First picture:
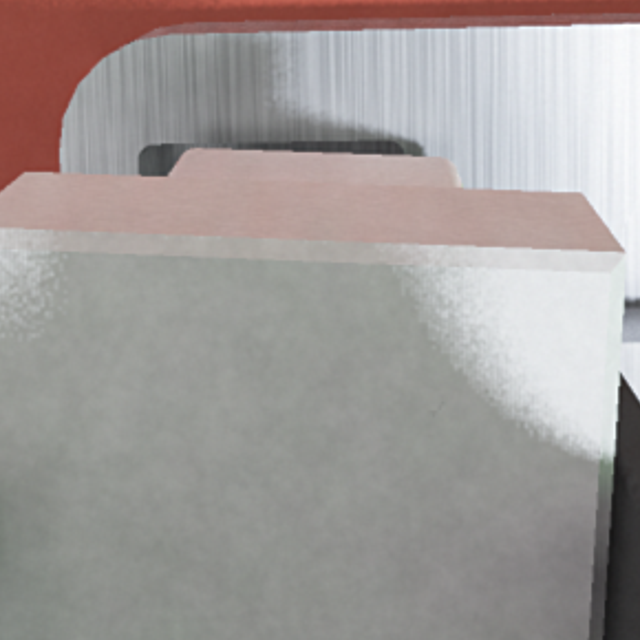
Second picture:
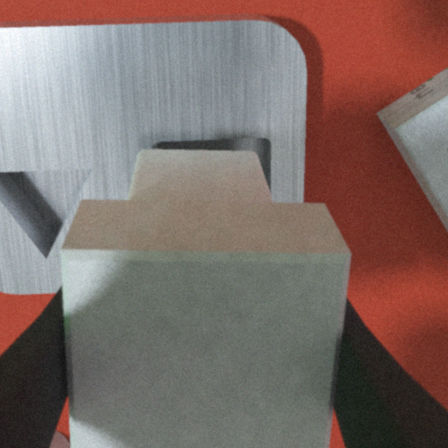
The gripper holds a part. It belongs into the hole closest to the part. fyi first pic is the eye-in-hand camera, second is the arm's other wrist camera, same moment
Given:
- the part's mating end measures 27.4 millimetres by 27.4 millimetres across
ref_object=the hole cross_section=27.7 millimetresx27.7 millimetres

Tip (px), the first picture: [314, 288]
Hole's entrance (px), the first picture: [274, 273]
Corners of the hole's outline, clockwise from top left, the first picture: [136, 144], [405, 139], [409, 401], [147, 402]
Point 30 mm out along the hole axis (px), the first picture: [250, 357]
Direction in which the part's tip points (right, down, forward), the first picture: [0.05, -0.14, 0.99]
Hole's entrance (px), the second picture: [214, 194]
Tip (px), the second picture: [196, 206]
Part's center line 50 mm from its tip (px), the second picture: [201, 322]
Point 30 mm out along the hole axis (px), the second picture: [221, 248]
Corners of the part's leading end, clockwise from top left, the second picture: [137, 148], [258, 151], [252, 260], [138, 258]
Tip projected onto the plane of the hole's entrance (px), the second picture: [195, 195]
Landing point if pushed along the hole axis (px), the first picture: [316, 271]
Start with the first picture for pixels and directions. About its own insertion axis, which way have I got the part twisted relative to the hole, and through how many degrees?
Clockwise, through 3 degrees.
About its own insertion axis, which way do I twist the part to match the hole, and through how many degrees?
Counterclockwise, through 3 degrees.
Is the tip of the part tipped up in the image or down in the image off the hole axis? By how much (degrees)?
0°
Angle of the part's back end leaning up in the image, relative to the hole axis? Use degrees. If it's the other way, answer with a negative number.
0
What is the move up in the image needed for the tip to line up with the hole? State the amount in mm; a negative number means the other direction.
-0.2
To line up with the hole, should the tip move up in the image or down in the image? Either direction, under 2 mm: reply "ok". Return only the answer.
ok
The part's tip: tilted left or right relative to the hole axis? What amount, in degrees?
Left, 1°
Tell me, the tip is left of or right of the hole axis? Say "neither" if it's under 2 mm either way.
Right
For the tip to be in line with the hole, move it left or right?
Left
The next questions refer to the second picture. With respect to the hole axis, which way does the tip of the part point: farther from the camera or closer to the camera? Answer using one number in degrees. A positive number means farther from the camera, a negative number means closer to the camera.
0
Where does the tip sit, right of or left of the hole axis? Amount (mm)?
Left, 4.4 mm
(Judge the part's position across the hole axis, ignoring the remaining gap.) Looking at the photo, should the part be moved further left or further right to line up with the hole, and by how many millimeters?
Further right, 4.4 mm
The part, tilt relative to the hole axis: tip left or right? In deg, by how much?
Right, 1°
